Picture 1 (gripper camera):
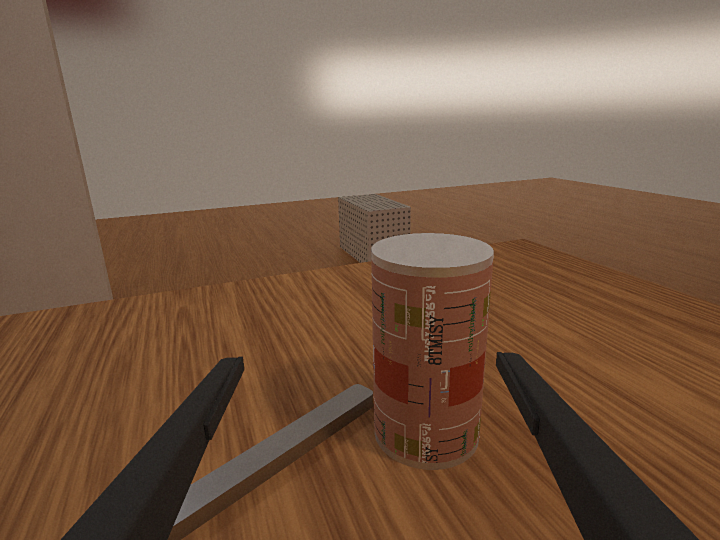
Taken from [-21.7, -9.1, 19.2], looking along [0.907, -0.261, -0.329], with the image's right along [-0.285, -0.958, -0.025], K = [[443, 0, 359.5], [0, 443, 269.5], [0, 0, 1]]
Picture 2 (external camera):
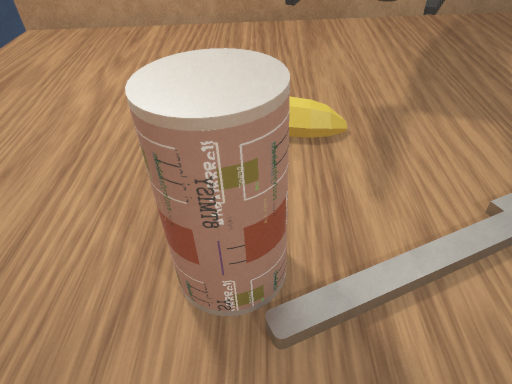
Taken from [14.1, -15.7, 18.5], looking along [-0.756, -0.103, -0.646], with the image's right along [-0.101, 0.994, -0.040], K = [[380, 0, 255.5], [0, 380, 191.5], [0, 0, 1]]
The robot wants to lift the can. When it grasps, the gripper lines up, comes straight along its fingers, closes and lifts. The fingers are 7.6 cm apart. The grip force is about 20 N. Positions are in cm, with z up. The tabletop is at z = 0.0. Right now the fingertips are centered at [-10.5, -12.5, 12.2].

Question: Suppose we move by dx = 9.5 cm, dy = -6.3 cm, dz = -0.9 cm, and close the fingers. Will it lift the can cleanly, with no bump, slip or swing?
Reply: Yes

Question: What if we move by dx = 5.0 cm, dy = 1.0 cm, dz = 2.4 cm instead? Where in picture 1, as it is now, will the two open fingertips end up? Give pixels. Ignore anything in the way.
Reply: [204, 246] and [403, 242]

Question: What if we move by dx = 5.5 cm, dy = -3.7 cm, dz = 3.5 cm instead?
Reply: [321, 206] and [506, 201]
